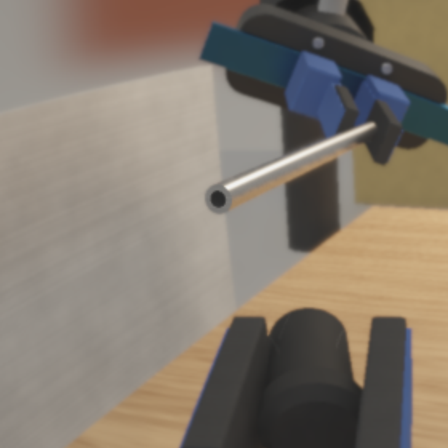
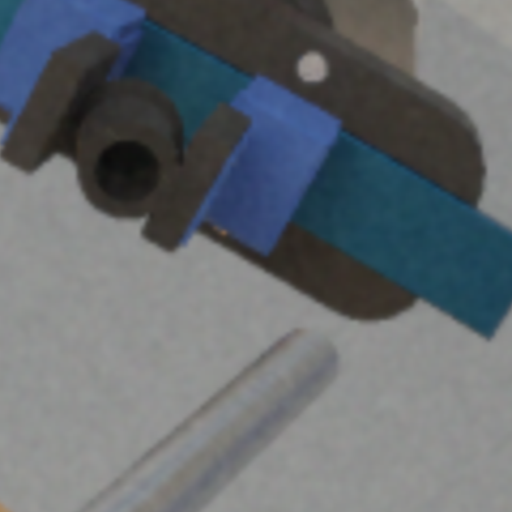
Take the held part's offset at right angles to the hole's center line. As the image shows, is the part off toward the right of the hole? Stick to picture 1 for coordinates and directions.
No
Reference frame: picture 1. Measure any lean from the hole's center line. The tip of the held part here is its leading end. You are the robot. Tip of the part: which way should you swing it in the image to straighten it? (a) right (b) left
a
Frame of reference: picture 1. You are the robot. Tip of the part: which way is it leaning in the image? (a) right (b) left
b
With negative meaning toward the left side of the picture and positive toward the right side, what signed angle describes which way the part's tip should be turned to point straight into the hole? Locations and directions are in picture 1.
+23°
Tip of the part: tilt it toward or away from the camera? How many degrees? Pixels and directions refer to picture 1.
Away, 8°
